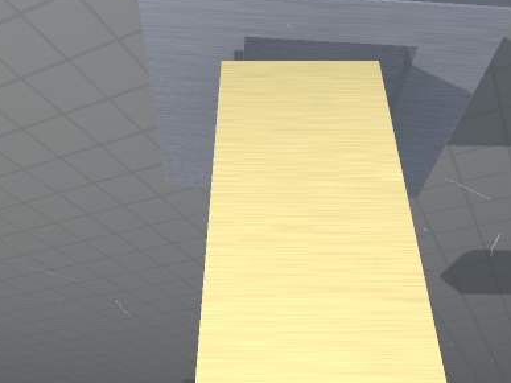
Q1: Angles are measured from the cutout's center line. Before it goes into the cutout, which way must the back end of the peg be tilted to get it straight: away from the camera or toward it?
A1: The back end must be tilted 5° toward the camera.

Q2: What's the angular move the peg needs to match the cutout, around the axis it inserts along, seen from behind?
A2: 3 degrees clockwise

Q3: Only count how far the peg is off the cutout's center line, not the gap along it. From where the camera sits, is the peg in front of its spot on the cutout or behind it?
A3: in front

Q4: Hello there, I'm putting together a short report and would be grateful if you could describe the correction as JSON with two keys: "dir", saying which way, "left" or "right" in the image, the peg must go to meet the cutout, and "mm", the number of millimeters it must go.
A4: {"dir": "right", "mm": 7.2}

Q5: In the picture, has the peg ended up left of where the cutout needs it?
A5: Yes
